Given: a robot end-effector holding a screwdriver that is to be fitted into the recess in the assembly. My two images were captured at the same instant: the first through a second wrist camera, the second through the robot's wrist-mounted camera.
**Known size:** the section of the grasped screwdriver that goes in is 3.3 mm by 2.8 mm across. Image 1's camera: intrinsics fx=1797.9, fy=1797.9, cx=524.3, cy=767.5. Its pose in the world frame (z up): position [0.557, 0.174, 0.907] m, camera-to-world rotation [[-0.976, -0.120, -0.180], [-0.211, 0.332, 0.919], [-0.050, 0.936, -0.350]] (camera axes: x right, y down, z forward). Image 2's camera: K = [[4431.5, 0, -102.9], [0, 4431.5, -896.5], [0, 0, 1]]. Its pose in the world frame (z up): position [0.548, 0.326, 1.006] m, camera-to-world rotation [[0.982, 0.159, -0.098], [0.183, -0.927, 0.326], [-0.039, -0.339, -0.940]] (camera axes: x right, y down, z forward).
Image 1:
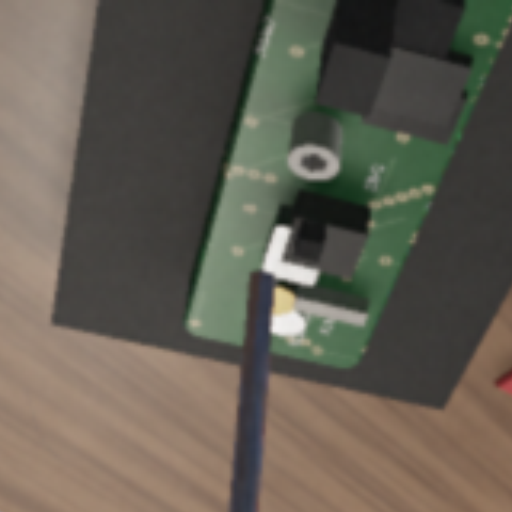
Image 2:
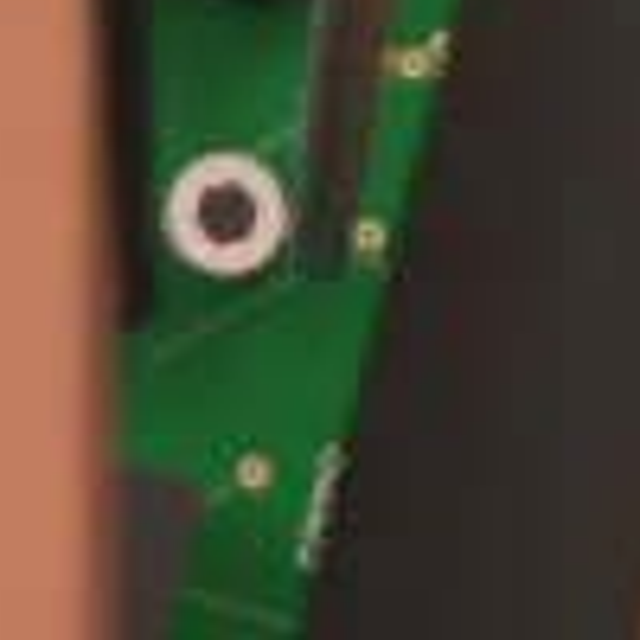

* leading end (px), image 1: (263, 275)
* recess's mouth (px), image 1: (313, 163)
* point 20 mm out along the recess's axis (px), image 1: (297, 305)
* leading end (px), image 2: (316, 253)
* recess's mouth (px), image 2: (226, 213)
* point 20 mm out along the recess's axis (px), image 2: (239, 170)
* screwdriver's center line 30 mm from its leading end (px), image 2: (341, 86)
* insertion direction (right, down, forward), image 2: [0.04, 0.34, 0.94]
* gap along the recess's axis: 0.0188 m
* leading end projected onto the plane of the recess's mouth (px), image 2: (298, 287)
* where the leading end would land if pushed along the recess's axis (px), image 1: (279, 139)
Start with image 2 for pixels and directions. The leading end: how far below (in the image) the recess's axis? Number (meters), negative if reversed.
0.0038
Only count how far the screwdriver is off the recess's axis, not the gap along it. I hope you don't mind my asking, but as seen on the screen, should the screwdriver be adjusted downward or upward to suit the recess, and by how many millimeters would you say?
Upward, 3.8 mm
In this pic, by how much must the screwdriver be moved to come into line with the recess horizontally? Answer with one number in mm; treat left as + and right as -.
+3.7 mm
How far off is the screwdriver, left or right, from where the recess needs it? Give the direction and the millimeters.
3.7 mm right
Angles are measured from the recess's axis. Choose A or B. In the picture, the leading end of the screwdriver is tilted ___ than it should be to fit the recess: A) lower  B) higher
A
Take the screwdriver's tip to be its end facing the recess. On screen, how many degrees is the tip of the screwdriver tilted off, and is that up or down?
7.9°, down
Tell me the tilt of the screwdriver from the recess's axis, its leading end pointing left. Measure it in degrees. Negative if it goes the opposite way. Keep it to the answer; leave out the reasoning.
-0.5
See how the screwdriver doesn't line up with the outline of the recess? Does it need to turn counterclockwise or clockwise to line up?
clockwise
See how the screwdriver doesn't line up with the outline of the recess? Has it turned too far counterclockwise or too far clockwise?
counterclockwise
